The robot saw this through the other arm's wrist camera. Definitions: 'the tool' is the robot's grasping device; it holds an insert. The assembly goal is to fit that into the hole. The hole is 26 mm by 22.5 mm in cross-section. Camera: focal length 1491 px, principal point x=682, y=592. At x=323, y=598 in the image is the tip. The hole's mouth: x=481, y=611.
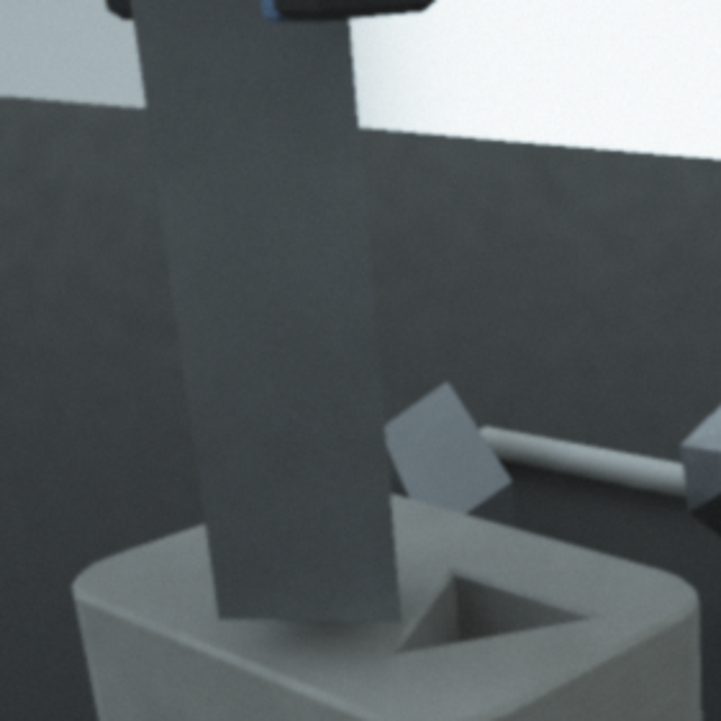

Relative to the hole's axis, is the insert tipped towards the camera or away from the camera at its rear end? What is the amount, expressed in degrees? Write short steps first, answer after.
If it were straight, the insert would be seen about 67° from end-on
It's seen about 66° from end-on
Its rear end leans 67 - 66 = 1° towards the camera, so its tip points away from the camera
Answer: towards, 1°
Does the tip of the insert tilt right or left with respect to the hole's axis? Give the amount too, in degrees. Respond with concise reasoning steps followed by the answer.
Tip at x=323, y=598
50 mm back along its center line: x=279, y=191
If it were straight, that would be at x=270, y=190
The difference has a component of 9.6 px right
At about 9.2 px/mm, that's 9.6 / 9.2 = 1.0 mm
Its rear end leans asin(1.0 / 50) = 1° that way, so its tip points left
Answer: left, 1°
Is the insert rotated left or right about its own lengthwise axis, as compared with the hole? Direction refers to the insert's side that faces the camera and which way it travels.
left
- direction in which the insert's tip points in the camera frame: [0.00, 0.91, 0.42]
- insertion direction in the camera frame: [0.02, 0.92, 0.40]
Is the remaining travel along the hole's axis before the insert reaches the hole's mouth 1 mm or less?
no
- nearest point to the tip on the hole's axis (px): x=479, y=586
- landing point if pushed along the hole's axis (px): x=327, y=622
